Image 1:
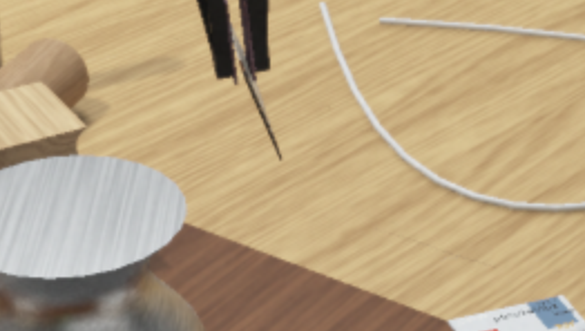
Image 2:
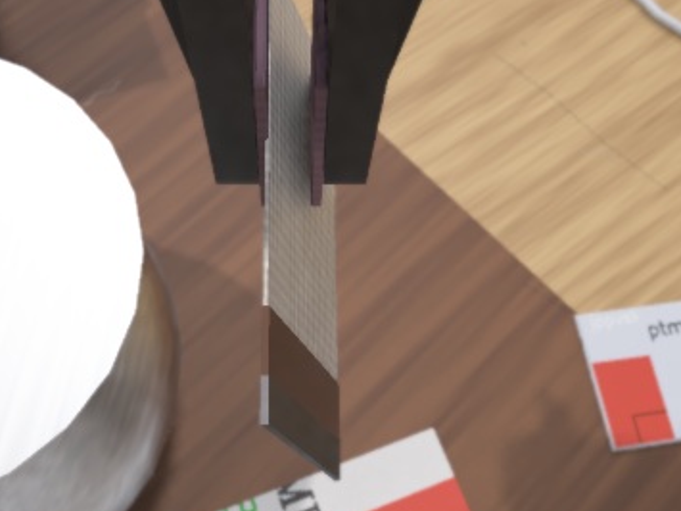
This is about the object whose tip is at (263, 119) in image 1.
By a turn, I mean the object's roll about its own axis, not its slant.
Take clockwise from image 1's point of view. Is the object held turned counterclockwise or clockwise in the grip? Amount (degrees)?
14.5° counterclockwise

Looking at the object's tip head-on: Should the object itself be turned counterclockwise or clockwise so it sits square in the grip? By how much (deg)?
14.5° clockwise

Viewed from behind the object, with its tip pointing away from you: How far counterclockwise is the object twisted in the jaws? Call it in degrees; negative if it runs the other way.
-14.5

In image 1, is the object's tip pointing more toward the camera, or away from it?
Toward

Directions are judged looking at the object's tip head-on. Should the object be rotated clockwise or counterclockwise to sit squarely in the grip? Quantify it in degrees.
14.5° clockwise
